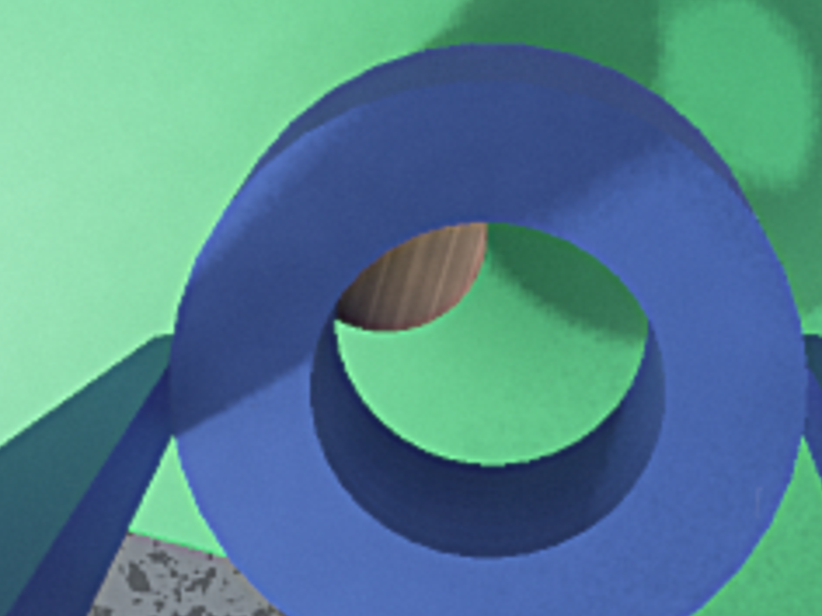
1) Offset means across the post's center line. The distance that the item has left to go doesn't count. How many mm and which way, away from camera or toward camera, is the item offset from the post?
5 mm away from the camera.
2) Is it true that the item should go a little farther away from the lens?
No
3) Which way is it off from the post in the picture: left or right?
Right
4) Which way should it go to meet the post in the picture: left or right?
Left
